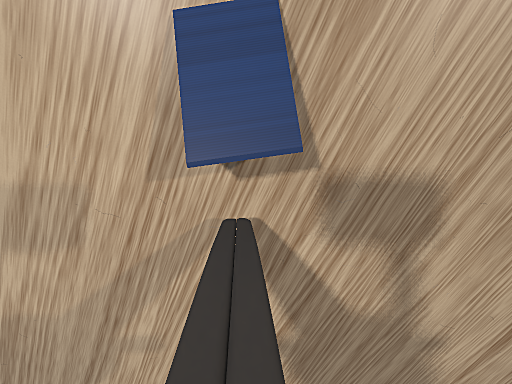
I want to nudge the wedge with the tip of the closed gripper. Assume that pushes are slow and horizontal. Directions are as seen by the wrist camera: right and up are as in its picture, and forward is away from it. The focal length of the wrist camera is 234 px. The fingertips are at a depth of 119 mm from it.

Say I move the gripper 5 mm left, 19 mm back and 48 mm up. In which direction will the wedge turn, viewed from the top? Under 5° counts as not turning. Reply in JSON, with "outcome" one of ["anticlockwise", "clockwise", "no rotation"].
{"outcome": "clockwise"}

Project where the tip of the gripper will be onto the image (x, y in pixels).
(222, 113)

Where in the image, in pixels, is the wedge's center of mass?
(238, 99)

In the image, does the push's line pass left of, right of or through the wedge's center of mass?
Left of it

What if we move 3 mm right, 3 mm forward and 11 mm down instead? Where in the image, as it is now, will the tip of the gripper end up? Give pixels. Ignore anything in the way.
(242, 242)
